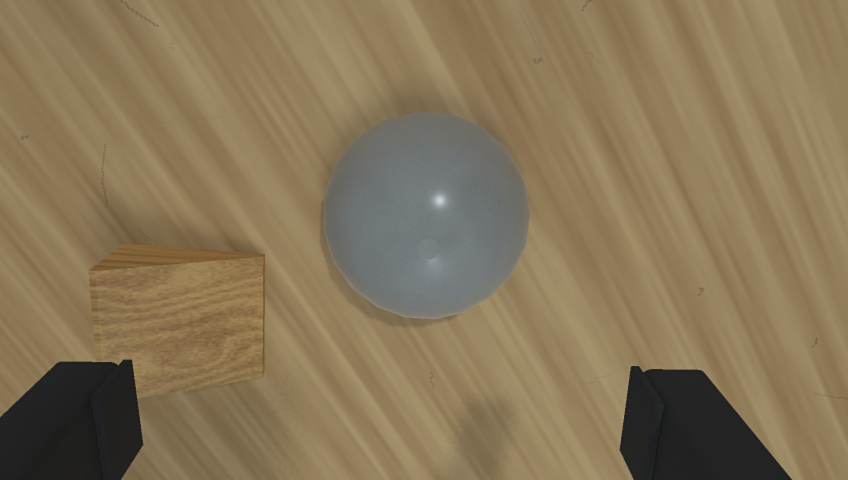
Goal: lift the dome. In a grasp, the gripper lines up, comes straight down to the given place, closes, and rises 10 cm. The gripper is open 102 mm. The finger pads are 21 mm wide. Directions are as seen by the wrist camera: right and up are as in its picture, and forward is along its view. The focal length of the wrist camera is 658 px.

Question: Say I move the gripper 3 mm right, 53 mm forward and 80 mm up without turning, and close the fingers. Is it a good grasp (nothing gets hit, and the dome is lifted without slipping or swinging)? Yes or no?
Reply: No

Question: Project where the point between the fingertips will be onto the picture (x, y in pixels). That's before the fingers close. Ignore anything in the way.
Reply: (404, 84)

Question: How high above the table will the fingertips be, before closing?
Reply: 23 mm
